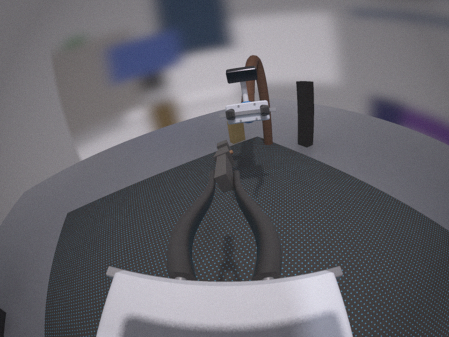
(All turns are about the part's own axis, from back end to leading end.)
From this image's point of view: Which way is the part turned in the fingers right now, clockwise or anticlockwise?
Anticlockwise
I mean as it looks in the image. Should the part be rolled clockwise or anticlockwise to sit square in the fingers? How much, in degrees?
Clockwise, 24°
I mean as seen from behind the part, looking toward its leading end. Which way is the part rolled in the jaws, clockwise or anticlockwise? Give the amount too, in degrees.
Anticlockwise, 24°
